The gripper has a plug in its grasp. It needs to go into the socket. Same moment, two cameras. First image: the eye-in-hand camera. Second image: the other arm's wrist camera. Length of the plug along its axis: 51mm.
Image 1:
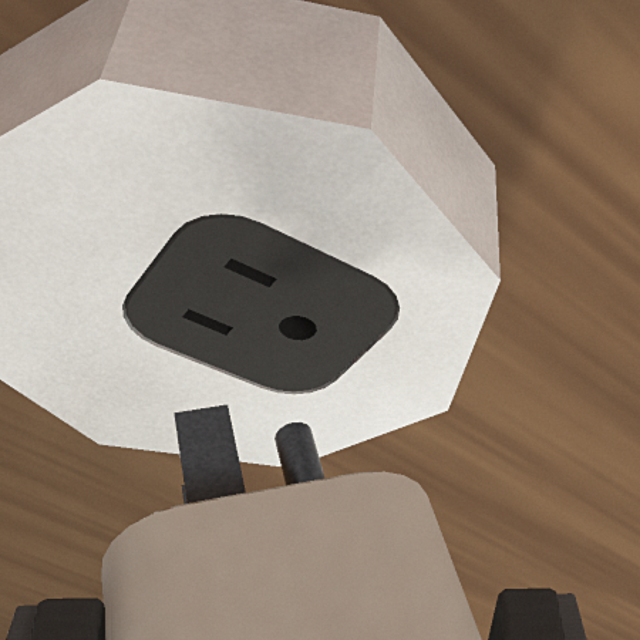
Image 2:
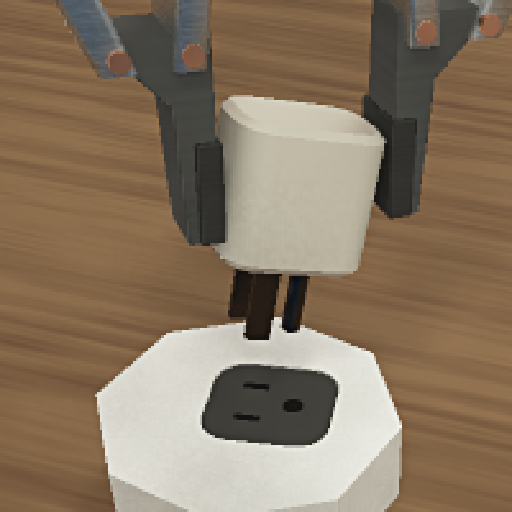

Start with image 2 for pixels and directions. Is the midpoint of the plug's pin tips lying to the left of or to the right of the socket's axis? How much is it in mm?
0 mm
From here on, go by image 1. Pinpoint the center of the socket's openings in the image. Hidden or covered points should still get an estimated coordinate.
(261, 312)
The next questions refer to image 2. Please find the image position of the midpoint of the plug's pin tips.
(267, 329)
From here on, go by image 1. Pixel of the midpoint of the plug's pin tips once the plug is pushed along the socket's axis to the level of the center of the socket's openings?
(267, 306)
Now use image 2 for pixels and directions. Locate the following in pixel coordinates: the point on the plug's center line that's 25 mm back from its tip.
(284, 230)
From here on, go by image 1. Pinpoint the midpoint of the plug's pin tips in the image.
(245, 440)
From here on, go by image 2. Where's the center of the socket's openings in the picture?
(270, 403)
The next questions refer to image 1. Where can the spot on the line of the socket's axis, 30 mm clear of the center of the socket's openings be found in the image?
(231, 500)
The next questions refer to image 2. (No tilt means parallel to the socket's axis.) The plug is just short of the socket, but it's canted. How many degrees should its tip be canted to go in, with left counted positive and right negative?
-12.9°
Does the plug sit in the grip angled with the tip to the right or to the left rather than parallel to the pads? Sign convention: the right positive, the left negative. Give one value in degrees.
-12.4
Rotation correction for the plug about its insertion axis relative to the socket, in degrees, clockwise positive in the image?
+30.0
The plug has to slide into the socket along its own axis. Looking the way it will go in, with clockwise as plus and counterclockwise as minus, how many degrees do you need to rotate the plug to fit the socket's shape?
+30.0°
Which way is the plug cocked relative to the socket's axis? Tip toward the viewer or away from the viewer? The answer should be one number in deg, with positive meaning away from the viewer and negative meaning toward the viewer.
-14.5
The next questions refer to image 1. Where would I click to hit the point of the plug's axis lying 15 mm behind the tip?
(266, 533)
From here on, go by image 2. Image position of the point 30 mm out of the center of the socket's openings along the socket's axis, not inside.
(264, 307)
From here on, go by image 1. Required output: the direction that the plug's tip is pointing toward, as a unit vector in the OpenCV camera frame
[-0.31, -0.58, 0.75]
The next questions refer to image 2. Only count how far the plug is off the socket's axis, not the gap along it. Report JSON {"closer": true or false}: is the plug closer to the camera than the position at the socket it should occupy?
{"closer": false}
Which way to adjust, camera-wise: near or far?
Near.
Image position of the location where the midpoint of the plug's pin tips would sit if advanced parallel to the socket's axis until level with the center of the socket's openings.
(272, 399)
